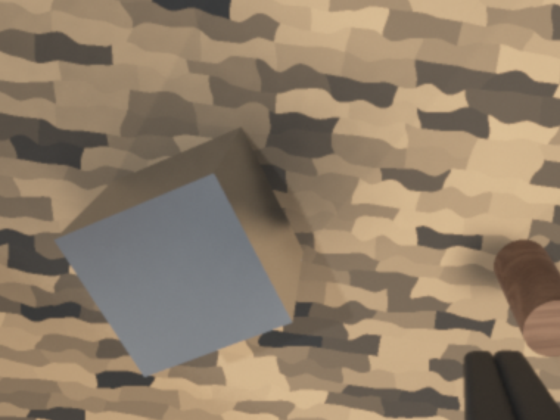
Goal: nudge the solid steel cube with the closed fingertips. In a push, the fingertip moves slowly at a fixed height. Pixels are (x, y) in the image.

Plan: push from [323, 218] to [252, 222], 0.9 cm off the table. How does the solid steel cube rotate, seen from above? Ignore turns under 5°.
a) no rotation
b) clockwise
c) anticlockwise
a
